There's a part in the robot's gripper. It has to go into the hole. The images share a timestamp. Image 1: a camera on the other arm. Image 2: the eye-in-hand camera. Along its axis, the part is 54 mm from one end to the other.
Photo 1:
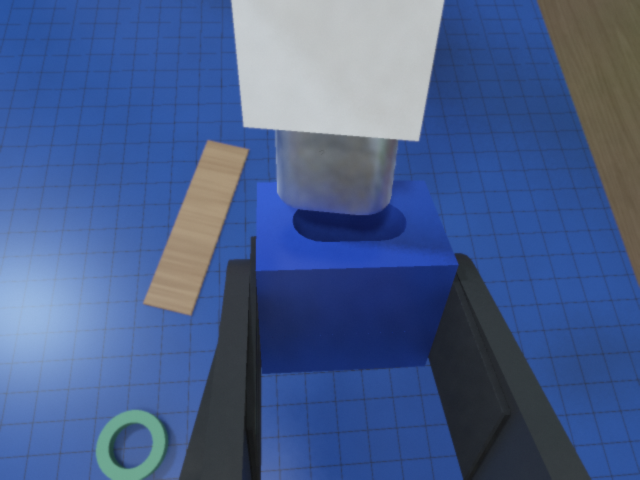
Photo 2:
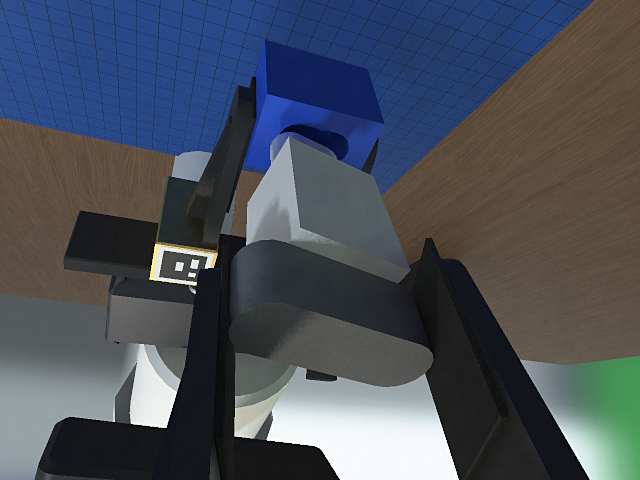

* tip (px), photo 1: x=333, y=197
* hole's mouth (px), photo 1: x=349, y=220
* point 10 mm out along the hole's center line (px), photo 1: x=355, y=164
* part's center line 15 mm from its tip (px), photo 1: x=338, y=95
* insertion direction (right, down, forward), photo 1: [-0.04, 0.74, 0.68]
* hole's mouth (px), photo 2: x=313, y=145
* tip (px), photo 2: x=303, y=154
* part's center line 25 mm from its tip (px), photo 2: x=316, y=224
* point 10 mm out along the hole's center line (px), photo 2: x=317, y=172
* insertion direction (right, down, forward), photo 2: [-0.09, -0.74, 0.67]
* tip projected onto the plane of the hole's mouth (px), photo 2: x=302, y=142
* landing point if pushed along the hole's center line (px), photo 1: x=331, y=220
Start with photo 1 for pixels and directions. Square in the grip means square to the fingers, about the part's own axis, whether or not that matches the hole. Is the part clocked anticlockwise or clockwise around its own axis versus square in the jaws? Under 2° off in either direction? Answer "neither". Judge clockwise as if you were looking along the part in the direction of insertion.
clockwise
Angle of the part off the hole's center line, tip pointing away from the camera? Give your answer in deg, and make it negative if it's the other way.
-6
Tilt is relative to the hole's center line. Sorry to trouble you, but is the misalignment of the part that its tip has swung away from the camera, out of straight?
No
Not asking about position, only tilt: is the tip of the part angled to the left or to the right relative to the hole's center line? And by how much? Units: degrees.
2° right
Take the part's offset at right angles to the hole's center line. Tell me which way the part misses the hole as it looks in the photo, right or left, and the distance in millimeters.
Left, 2.7 millimeters
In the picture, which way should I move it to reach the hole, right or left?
right
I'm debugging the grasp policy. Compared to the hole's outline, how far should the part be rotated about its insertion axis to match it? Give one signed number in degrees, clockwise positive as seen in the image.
-13°
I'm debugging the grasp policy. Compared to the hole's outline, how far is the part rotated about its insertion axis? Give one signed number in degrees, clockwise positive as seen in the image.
13°
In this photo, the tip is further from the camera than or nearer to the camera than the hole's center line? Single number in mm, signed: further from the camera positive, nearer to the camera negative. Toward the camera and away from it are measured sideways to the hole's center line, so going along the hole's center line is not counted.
-0.5
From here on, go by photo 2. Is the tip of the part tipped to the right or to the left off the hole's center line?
left
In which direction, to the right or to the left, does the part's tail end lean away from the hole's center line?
right
